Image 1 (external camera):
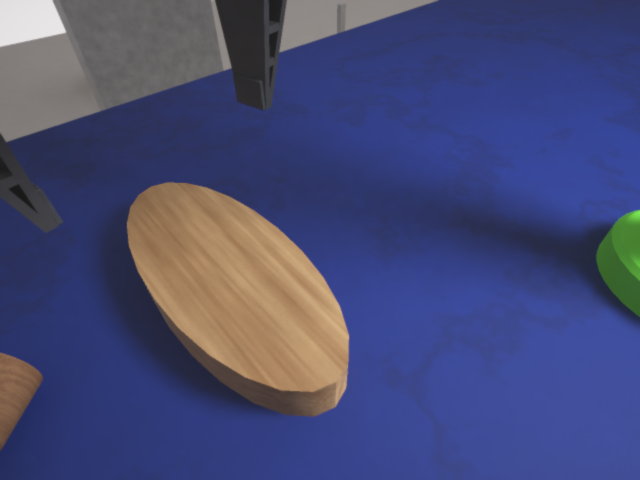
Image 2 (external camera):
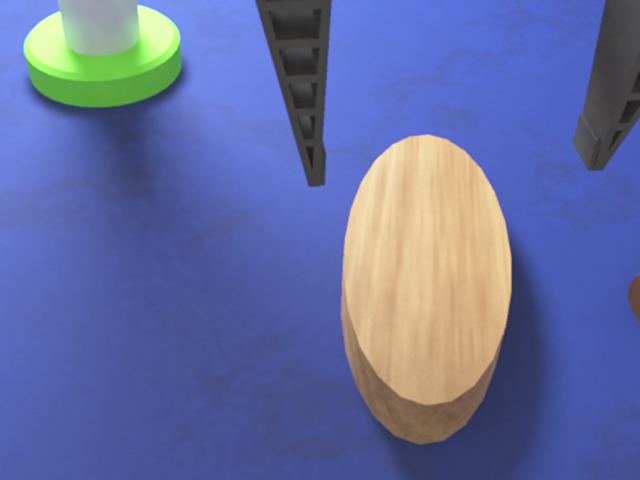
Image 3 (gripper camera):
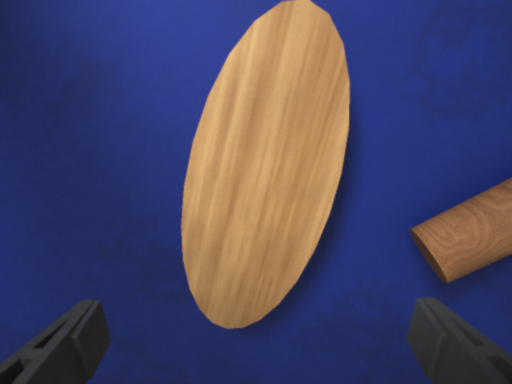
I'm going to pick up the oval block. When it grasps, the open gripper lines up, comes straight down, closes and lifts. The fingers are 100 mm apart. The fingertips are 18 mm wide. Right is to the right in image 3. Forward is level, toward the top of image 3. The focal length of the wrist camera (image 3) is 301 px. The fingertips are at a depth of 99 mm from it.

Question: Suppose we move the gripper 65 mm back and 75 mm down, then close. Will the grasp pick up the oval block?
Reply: No.

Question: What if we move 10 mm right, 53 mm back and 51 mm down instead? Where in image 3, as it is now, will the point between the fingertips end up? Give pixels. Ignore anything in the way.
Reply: (275, 319)

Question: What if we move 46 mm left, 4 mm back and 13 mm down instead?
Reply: (136, 301)

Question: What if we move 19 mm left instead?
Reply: (200, 319)

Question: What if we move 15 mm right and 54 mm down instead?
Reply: (287, 235)

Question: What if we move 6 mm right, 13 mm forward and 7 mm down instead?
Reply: (276, 274)

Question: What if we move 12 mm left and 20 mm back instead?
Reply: (225, 362)

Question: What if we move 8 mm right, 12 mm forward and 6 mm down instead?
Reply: (281, 278)
